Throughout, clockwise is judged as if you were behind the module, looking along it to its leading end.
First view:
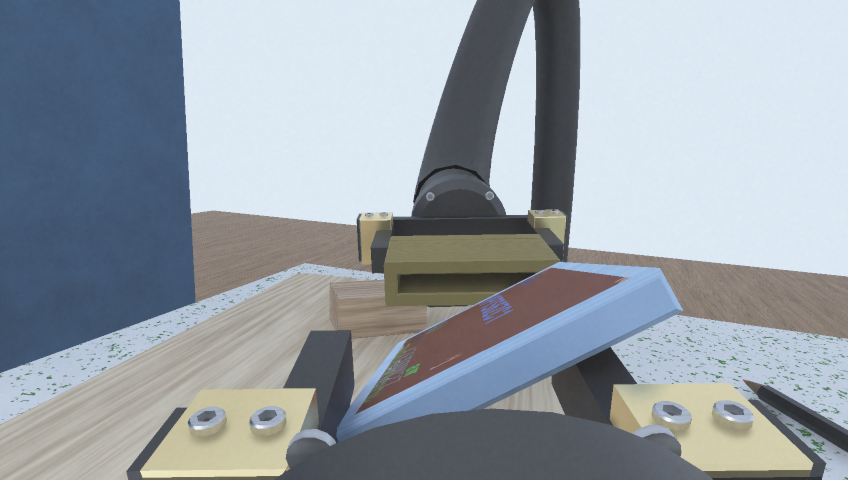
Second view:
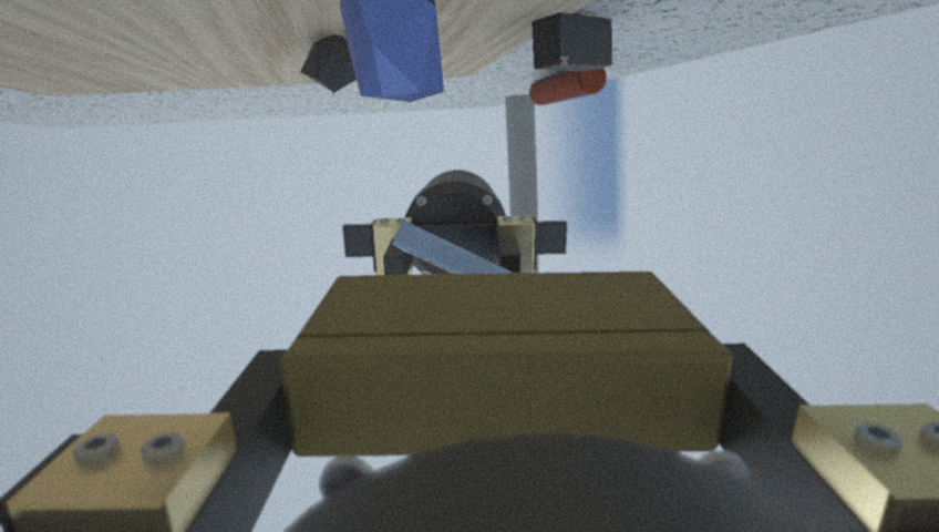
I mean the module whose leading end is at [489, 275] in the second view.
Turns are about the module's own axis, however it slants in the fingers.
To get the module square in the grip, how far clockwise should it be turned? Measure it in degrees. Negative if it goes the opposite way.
26

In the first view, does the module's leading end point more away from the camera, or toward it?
away

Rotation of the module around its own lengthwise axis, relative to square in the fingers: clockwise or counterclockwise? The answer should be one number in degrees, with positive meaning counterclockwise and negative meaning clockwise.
26
